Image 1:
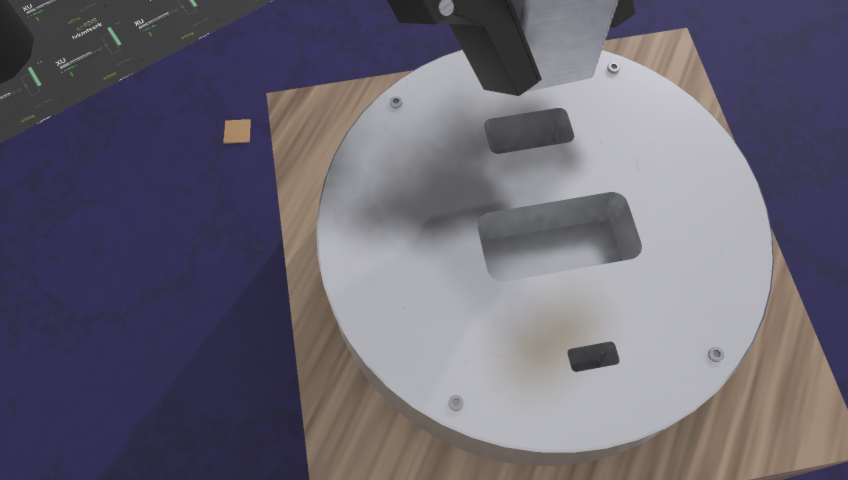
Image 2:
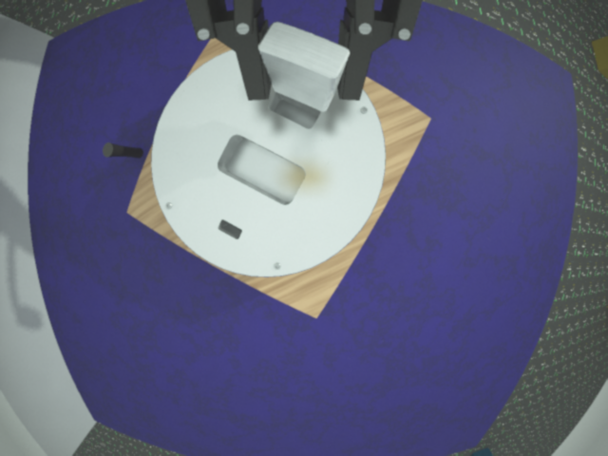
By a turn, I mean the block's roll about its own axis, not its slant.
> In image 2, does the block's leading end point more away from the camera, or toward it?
Away
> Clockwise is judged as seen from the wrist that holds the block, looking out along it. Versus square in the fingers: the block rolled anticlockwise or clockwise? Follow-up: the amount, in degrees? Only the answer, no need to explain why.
25° clockwise
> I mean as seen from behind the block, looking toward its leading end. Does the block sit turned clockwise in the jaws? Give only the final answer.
Yes
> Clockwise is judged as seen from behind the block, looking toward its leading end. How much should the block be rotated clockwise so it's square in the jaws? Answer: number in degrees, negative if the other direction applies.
-25
